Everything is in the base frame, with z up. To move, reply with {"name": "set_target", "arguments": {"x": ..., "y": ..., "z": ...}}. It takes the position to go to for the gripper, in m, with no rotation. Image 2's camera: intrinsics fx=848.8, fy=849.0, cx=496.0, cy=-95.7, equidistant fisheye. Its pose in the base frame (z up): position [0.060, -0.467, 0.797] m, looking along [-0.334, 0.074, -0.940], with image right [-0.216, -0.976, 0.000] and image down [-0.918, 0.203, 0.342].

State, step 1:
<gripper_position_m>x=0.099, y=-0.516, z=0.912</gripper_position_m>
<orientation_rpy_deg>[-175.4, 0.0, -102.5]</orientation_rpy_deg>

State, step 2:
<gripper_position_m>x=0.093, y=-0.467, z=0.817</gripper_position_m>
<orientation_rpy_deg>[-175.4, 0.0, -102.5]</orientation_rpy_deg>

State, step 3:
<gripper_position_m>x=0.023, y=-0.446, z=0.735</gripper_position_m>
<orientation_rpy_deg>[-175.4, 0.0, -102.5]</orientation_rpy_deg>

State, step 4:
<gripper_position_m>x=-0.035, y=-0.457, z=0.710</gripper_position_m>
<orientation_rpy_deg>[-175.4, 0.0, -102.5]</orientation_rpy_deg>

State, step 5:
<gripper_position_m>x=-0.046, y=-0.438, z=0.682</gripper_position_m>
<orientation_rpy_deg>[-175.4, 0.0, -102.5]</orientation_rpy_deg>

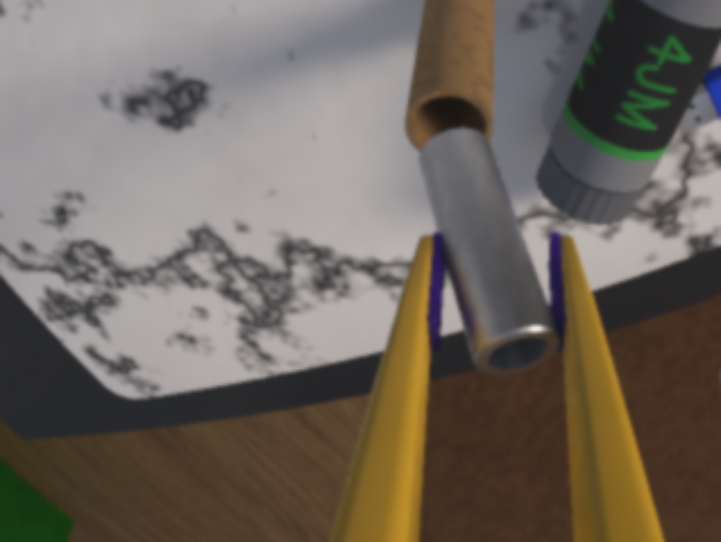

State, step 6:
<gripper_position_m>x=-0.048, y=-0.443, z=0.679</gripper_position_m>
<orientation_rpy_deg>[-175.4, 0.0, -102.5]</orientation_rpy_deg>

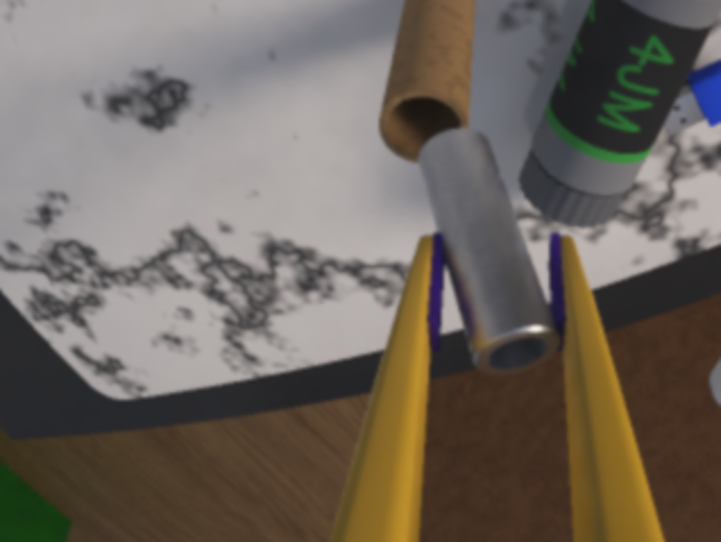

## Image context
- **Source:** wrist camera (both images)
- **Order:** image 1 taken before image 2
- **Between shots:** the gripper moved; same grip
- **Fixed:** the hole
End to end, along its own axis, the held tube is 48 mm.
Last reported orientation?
[-175.4, 0.0, -102.5]

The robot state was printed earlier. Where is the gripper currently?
x=-0.048, y=-0.443, z=0.679

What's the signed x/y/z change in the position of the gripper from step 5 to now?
x=-0.002, y=-0.005, z=-0.003
